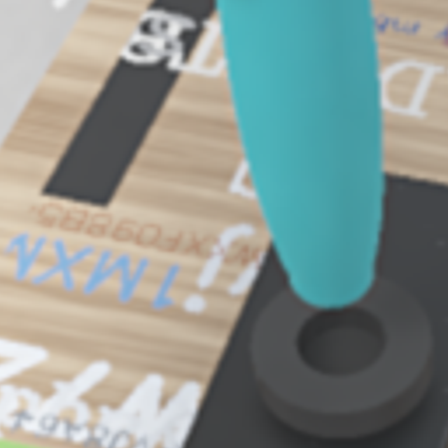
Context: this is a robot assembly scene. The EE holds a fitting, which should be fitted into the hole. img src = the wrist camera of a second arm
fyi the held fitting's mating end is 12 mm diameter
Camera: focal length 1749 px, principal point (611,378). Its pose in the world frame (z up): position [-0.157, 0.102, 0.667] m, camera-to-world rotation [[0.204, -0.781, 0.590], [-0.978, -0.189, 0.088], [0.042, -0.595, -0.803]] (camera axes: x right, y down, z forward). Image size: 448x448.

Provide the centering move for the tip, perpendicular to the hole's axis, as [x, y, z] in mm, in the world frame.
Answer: [-0.5, -0.3, 0.0]
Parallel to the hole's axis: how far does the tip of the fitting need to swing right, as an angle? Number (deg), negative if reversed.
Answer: 0
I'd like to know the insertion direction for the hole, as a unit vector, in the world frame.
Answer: [0.00, 0.00, -1.00]
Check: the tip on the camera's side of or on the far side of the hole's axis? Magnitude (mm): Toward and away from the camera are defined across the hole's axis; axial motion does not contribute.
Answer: Far side, 1 mm
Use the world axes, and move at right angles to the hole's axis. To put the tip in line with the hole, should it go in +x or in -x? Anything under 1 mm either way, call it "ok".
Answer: ok
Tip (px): (332,276)
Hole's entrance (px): (341,340)
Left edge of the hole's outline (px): (296,345)
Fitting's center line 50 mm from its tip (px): (296,16)
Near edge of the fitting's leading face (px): (336,306)
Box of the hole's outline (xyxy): [296, 305, 386, 375]
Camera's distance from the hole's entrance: 27.0 cm
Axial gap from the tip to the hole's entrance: 14 mm
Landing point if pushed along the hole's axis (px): (340,337)
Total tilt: 0 degrees
